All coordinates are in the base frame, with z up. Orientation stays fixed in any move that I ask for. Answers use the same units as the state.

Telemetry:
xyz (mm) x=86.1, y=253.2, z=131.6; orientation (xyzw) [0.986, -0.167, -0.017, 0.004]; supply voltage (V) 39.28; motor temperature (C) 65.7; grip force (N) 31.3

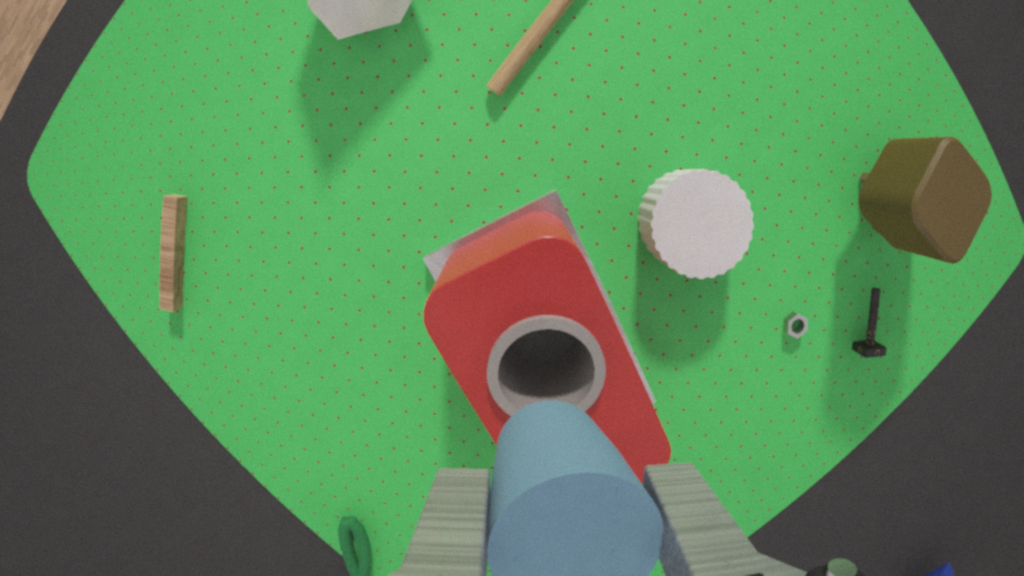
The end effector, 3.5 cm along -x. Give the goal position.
x=51.1, y=253.2, z=131.6
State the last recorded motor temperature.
65.7 C
